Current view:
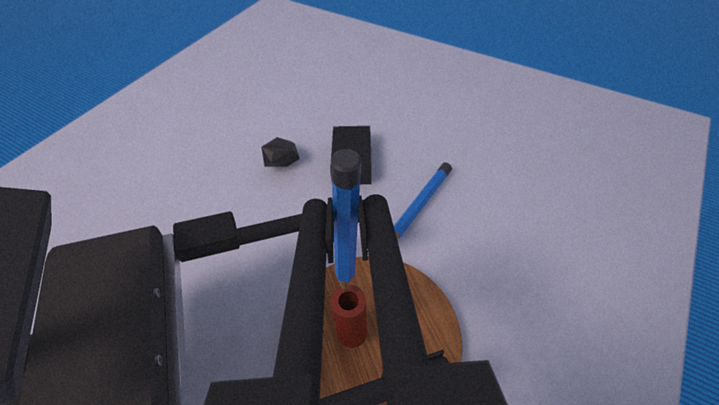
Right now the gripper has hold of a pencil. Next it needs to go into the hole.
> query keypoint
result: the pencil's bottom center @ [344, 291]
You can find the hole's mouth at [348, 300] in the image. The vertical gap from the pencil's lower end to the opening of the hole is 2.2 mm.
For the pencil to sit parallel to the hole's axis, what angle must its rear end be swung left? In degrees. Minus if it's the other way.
3
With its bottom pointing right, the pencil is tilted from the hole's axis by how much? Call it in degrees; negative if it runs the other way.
-3
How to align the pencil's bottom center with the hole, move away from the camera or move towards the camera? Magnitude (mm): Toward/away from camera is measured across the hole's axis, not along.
towards, 5.0 mm
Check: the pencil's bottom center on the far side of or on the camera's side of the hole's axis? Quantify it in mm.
far side, 5.0 mm
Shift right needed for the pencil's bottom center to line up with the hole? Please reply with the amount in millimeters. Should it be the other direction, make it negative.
1.4
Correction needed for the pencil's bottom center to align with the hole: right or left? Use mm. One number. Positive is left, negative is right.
-1.4
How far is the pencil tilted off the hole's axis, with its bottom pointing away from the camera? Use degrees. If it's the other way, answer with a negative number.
3
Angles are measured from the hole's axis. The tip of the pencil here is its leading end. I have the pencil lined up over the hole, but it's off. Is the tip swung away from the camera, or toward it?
Away from the camera.
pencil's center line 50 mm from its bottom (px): [345, 248]
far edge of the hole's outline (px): [347, 291]
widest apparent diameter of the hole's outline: 21 px
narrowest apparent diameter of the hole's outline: 19 px
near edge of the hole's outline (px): [349, 310]
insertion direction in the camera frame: [0.03, 0.62, 0.79]
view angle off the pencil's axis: 23°
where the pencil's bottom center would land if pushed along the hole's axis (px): [345, 292]
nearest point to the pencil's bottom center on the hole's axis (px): [348, 299]
